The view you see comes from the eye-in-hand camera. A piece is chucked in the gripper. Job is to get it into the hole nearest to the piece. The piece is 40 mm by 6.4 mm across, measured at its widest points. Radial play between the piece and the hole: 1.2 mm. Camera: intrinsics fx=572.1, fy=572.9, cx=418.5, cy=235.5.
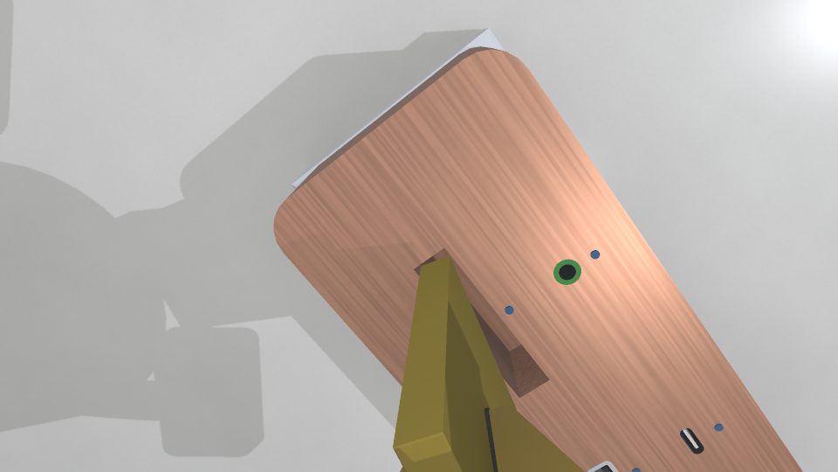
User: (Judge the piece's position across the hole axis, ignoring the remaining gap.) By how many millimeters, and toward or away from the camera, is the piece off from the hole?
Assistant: 2.3 mm toward the camera.
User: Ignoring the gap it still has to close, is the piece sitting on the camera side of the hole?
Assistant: Yes
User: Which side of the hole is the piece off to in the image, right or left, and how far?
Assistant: Left, 3.3 mm
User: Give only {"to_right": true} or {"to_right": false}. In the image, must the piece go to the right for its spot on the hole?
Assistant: {"to_right": true}
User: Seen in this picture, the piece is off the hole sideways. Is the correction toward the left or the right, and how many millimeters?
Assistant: Toward the right, 3.3 mm
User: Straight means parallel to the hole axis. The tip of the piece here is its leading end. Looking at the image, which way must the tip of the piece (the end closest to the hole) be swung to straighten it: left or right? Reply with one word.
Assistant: left
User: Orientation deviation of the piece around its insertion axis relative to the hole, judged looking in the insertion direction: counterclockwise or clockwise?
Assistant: clockwise
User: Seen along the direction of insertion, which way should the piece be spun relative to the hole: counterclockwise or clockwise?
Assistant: It should be spun counterclockwise.
